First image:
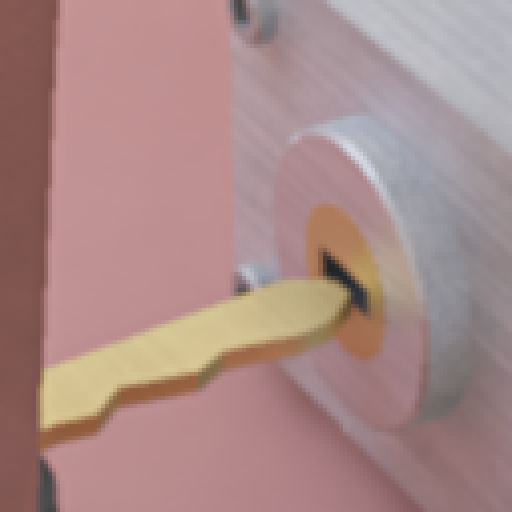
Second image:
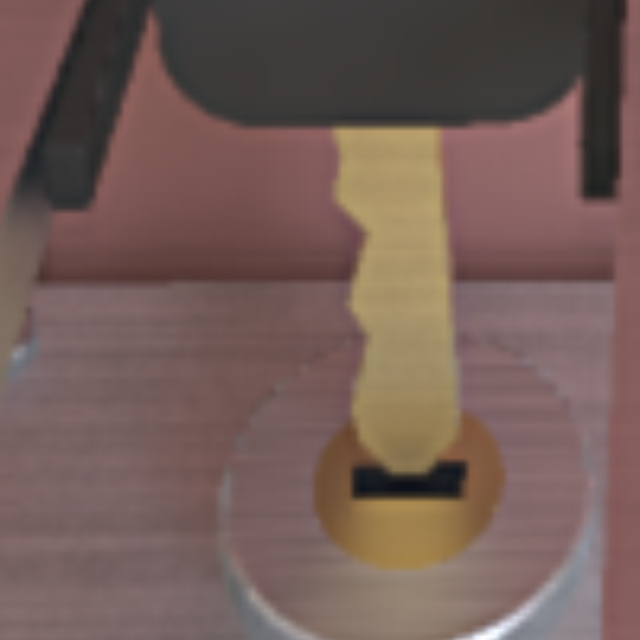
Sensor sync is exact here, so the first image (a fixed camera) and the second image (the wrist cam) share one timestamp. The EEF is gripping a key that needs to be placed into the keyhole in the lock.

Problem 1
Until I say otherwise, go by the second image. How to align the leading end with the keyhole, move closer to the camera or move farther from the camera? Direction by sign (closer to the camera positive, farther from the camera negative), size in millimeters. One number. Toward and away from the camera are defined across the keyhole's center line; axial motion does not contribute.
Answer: 1
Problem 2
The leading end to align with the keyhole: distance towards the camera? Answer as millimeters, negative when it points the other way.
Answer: 1
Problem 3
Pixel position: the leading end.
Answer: [409, 460]
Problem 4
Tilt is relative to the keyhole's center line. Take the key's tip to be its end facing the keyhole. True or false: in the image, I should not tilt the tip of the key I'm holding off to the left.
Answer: False
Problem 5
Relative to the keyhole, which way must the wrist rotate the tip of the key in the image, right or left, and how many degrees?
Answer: Left, 3 degrees
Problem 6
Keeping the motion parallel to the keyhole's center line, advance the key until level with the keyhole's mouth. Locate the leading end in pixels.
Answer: [409, 462]
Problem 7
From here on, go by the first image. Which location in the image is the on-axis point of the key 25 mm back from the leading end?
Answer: [62, 406]
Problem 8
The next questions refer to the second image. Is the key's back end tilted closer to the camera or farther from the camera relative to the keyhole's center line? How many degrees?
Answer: farther, 3 degrees
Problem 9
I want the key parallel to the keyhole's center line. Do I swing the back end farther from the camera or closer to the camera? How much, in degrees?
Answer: closer, 3 degrees
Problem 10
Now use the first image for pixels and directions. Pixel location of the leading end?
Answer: [342, 298]
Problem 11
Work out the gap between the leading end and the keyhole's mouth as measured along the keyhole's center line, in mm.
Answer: 0 mm
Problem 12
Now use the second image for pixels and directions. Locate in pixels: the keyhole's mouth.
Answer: [409, 481]
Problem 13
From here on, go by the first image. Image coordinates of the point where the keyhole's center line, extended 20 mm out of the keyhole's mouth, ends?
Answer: [114, 349]
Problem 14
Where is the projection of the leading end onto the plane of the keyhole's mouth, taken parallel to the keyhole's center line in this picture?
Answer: [345, 297]
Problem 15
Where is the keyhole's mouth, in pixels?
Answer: [345, 282]
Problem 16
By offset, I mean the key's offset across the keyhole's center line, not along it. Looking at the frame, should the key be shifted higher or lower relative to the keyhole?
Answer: Higher
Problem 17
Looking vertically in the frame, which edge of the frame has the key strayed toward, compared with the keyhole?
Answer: The bottom edge
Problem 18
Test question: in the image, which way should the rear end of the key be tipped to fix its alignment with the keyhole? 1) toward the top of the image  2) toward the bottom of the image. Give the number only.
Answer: 1
